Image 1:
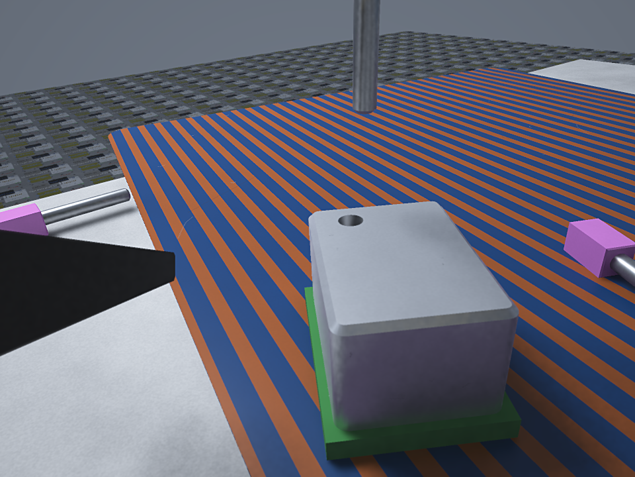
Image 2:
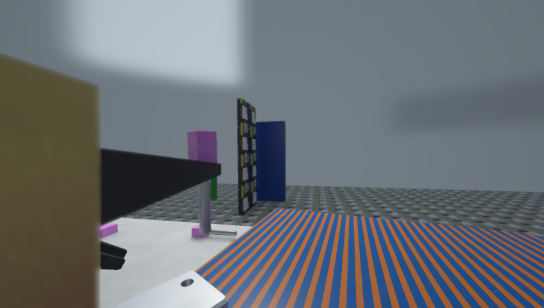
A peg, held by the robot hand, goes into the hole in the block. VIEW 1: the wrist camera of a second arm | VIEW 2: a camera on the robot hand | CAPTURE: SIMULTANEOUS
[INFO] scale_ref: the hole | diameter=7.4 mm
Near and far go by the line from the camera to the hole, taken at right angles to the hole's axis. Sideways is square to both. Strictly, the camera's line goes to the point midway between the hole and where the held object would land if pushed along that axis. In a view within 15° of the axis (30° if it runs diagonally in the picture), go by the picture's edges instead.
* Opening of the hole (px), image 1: [350, 220]
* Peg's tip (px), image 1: [364, 111]
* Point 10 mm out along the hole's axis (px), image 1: [350, 188]
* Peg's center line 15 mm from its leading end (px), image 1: [365, 55]
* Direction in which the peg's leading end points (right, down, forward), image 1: [0.03, 0.86, 0.51]
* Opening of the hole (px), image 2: [187, 282]
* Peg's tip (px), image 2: [205, 232]
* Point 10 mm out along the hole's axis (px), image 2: [186, 266]
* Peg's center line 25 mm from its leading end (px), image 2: [204, 192]
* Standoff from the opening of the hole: 29.1 mm
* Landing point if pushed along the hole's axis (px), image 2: [206, 279]
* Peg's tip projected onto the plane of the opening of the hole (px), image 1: [364, 205]

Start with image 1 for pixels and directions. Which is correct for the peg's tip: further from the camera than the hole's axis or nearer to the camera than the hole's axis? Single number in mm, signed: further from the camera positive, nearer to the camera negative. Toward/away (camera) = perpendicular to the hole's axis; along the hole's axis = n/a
9.9
